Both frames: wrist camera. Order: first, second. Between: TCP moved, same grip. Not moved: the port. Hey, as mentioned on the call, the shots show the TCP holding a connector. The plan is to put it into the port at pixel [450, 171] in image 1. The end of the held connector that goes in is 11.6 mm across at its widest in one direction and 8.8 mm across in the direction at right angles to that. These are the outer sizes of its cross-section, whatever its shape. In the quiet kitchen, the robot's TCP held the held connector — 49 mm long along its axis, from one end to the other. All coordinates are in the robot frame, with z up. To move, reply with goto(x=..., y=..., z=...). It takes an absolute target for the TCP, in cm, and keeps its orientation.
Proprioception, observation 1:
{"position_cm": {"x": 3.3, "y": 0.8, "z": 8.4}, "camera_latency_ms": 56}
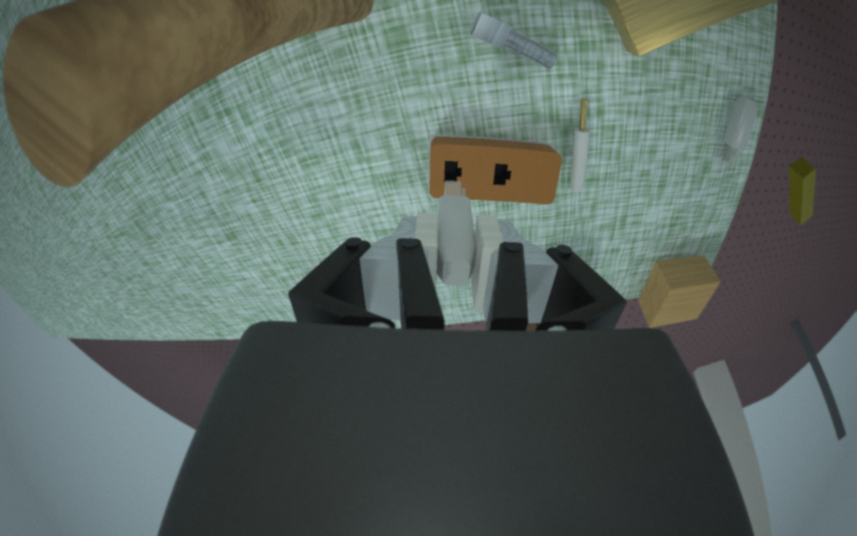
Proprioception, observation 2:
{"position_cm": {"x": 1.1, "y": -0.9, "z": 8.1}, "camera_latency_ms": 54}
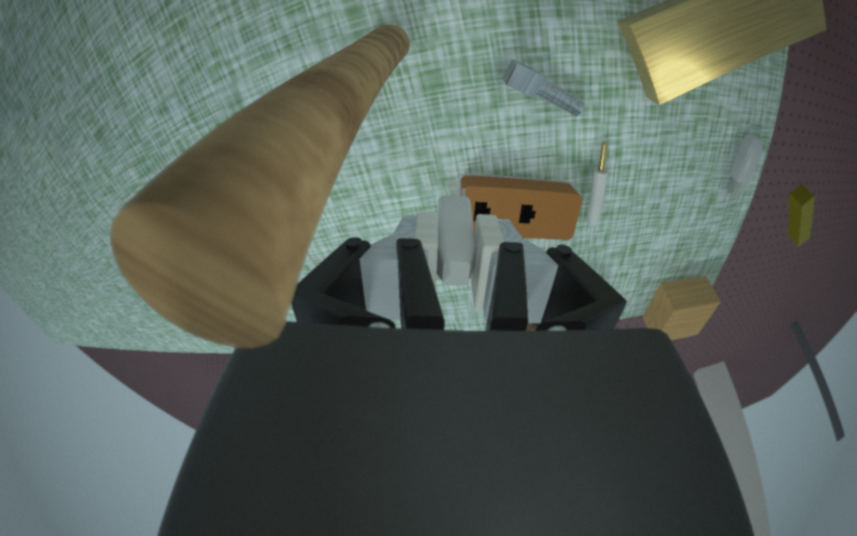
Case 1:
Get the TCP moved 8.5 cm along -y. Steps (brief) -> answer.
Now at {"x": 1.1, "y": -0.9, "z": 8.1}
Move by {"x": 0.0, "y": -8.5, "z": 0.0}
x: 1.1 + 0.0 = 1.1
y: -0.9 - 8.5 = -9.4
z: 8.1 + 0.0 = 8.1
Final answer: goto(x=1.1, y=-9.4, z=8.1)
